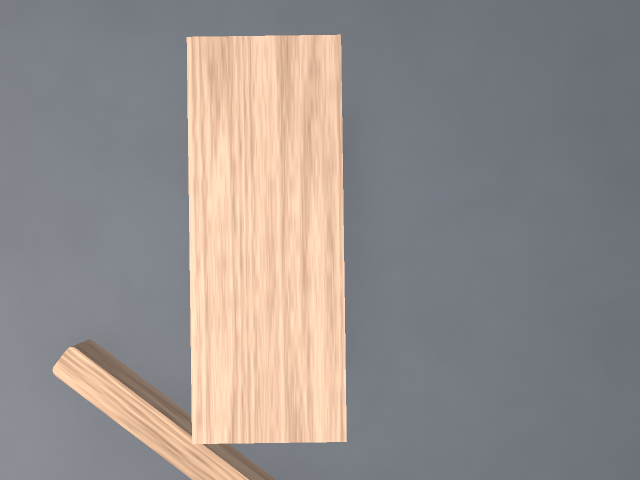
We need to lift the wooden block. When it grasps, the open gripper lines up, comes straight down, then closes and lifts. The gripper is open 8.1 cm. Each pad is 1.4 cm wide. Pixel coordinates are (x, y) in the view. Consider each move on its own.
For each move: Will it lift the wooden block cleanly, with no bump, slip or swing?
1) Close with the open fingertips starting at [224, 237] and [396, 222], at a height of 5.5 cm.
No
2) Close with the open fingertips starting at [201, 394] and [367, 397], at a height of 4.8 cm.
No
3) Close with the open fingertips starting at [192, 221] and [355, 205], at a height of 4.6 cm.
Yes
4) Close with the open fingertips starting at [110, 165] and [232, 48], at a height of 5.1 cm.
No
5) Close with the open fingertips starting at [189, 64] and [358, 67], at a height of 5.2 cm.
No
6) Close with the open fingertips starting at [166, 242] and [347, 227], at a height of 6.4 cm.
Yes
